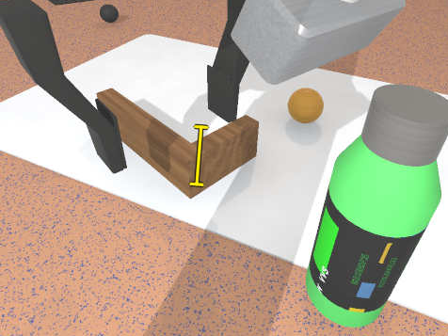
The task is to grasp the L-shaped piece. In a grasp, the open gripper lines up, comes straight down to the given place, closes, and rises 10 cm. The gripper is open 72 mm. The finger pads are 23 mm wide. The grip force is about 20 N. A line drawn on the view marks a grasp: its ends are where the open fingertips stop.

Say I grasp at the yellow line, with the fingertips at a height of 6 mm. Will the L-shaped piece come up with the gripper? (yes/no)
no
